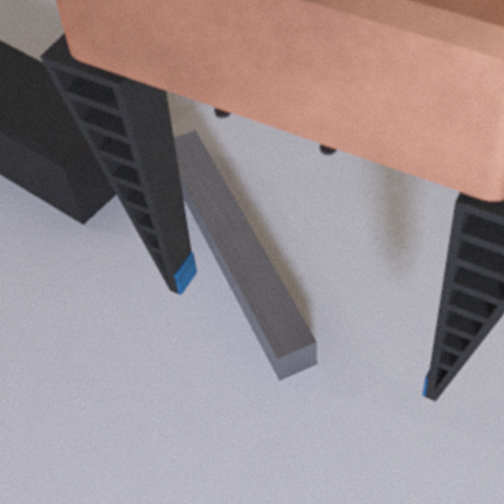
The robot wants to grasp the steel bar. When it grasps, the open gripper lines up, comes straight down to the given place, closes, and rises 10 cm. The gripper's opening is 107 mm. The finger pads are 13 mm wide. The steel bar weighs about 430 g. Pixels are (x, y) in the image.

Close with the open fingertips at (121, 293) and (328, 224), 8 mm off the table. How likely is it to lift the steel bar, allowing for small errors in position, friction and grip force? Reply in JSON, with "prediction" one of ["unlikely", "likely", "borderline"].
{"prediction": "likely"}
